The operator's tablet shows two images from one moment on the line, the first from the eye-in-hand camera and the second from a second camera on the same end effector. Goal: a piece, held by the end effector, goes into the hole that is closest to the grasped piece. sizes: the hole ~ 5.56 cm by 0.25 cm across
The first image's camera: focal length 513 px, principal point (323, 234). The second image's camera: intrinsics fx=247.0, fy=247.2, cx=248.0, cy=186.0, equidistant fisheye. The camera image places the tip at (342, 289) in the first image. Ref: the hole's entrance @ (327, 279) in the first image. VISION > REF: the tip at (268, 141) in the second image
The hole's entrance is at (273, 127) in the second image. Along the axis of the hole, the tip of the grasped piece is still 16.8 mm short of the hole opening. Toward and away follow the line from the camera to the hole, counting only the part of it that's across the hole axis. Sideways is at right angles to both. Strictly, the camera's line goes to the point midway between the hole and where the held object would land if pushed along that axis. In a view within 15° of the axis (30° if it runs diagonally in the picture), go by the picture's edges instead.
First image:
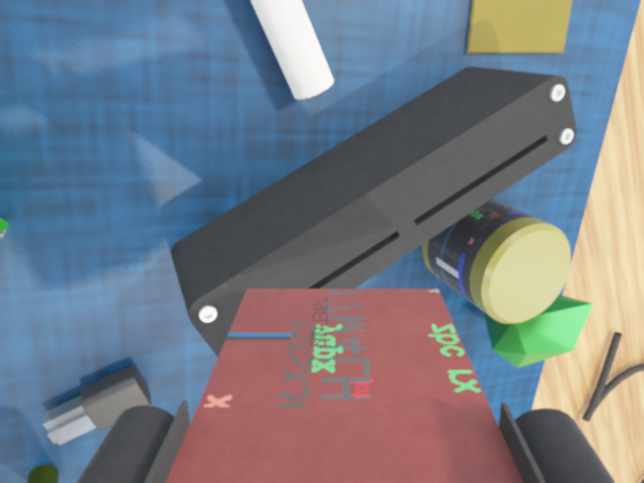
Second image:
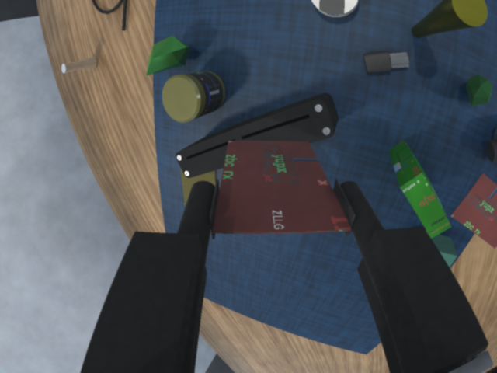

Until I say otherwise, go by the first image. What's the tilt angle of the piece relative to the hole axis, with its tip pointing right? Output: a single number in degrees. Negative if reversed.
16
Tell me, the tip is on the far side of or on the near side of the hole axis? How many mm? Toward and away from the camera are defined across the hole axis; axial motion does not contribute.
near side, 5.5 mm
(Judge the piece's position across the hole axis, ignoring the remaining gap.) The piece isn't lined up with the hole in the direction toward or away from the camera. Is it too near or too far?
Too near
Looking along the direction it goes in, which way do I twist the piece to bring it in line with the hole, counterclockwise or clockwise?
Twist it 26° counterclockwise.
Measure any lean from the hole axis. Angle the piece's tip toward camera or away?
toward
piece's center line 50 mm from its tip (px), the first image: (342, 398)
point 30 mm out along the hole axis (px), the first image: (369, 327)
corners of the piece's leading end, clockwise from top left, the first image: (251, 288), (433, 288), (433, 291), (252, 291)
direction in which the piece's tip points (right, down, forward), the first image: [0.03, -0.31, 0.95]
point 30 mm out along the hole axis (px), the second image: (258, 139)
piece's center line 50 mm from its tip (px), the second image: (276, 181)
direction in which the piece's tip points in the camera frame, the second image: [0.00, -0.55, 0.83]
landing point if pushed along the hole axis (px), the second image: (276, 134)
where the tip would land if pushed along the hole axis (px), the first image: (320, 266)
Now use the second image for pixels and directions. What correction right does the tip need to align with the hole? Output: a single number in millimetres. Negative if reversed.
-2.2
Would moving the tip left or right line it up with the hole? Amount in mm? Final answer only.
left, 2.2 mm
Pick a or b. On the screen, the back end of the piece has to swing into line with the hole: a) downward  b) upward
b
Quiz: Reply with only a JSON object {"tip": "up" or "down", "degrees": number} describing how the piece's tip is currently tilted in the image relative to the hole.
{"tip": "up", "degrees": 4}
